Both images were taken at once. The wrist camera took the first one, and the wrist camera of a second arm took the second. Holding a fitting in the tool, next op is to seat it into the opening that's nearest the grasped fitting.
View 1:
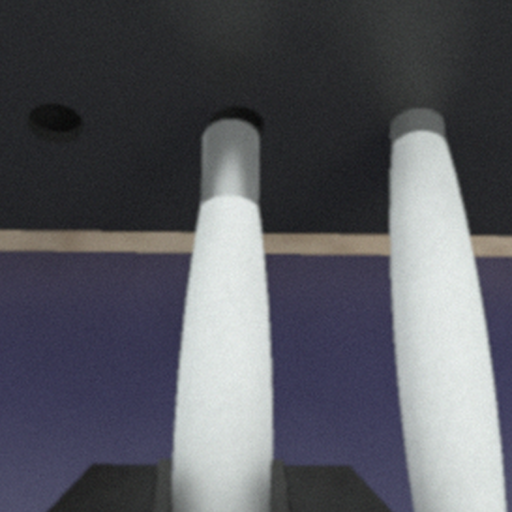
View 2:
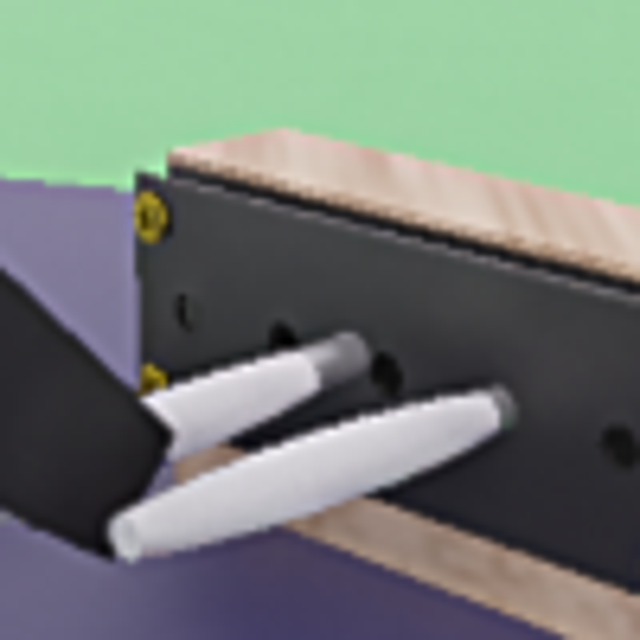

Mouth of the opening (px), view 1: (236, 126)
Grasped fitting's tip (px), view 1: (231, 136)
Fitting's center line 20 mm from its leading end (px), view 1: (227, 306)
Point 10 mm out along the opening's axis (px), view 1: (236, 197)
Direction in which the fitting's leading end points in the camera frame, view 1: [0.01, -0.86, 0.51]
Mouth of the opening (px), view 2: (385, 375)
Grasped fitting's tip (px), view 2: (353, 353)
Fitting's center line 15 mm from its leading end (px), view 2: (267, 388)
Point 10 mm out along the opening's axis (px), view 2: (331, 392)
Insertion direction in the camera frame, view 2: [0.70, -0.29, 0.65]
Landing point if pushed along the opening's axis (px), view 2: (383, 344)
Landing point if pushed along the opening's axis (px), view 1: (231, 98)
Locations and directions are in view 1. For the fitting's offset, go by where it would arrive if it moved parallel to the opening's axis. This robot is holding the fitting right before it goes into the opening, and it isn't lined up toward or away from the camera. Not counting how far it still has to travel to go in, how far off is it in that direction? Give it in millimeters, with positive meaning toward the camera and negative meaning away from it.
+4.0 mm
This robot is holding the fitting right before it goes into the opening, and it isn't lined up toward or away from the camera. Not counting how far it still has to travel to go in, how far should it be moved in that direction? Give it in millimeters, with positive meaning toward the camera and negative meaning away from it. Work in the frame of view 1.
-4.0 mm
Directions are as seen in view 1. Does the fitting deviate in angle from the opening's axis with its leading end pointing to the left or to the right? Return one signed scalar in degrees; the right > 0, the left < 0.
1
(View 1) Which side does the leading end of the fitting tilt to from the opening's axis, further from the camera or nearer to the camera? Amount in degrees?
5° nearer
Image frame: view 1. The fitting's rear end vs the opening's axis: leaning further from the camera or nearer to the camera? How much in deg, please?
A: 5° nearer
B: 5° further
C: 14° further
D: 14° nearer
B
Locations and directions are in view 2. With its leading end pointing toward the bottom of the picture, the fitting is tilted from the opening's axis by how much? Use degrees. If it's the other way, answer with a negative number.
-4
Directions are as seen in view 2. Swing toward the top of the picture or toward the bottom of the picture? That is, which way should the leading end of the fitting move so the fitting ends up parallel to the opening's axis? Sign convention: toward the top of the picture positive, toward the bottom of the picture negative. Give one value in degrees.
-4
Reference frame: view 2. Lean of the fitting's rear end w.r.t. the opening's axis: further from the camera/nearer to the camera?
Further
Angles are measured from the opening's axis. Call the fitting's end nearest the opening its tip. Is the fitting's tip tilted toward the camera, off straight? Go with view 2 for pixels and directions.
Yes.
